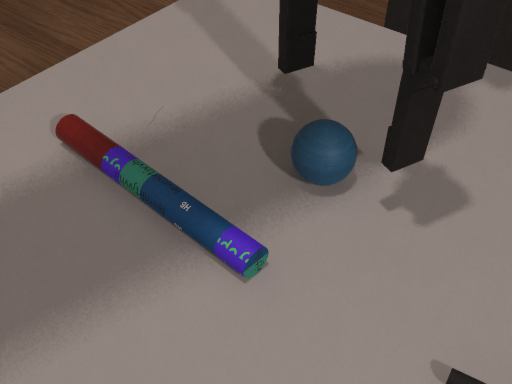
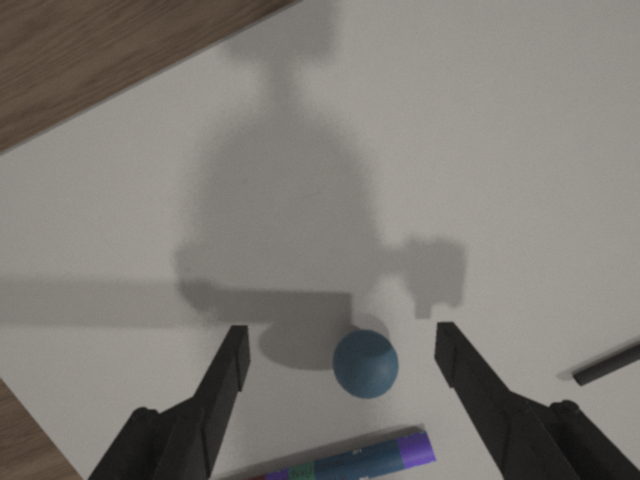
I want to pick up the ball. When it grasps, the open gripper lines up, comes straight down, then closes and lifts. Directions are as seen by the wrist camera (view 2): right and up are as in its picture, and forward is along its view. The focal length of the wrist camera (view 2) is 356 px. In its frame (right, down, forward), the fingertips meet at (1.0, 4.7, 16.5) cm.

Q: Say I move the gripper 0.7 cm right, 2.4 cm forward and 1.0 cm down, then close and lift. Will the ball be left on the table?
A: No

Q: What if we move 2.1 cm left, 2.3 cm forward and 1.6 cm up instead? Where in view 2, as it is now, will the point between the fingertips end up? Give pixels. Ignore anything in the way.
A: (299, 298)

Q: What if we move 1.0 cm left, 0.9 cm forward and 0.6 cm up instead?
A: (321, 324)

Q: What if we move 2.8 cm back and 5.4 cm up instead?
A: (347, 222)
